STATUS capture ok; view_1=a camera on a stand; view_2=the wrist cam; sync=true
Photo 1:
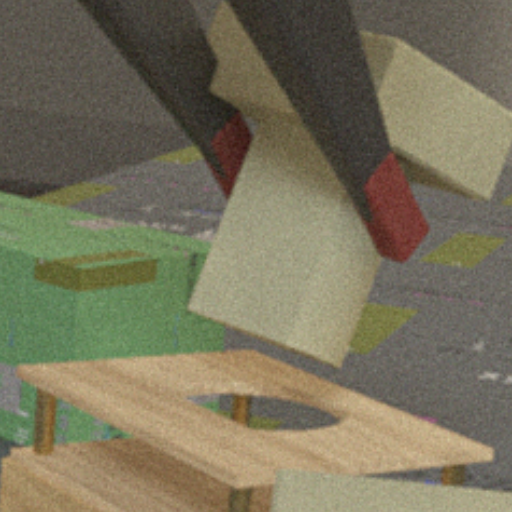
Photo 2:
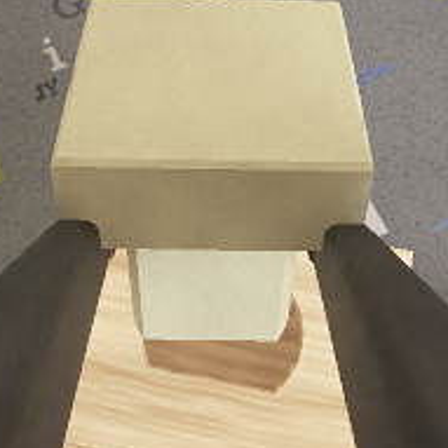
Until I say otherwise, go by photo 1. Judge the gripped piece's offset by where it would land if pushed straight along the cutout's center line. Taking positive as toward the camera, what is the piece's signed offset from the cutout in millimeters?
-3.1 mm
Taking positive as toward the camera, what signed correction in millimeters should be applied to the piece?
+3.1 mm
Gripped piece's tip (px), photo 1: (263, 338)
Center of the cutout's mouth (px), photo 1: (255, 405)
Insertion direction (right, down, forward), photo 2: [0.02, 0.48, 0.88]
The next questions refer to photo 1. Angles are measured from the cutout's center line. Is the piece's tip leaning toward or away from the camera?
It's leaning toward the camera.
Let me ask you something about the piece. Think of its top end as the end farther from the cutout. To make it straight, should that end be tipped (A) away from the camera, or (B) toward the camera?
B
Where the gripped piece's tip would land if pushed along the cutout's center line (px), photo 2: (214, 321)
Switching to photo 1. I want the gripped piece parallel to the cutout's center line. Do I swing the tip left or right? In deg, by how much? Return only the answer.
Right, 16°
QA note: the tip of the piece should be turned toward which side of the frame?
Right
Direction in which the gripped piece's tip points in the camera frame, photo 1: [-0.37, 0.93, -0.04]
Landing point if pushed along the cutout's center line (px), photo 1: (257, 402)
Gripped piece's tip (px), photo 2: (210, 304)
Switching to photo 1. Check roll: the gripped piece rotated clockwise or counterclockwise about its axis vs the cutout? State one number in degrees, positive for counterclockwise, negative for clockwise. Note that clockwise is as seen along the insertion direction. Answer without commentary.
13
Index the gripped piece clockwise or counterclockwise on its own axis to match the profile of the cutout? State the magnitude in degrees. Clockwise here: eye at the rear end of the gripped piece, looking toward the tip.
Clockwise, 13°
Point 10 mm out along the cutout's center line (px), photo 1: (259, 362)
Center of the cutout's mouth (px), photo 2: (220, 331)
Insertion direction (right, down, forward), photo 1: [-0.07, 0.98, 0.18]
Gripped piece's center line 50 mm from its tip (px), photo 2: (213, 143)
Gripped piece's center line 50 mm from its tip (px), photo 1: (343, 131)
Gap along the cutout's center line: 14.9 mm
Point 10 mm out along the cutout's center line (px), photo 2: (218, 320)
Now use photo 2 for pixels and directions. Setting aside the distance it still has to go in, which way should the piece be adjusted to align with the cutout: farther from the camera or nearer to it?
Nearer
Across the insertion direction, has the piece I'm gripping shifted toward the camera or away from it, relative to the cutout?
It has shifted away from the camera.
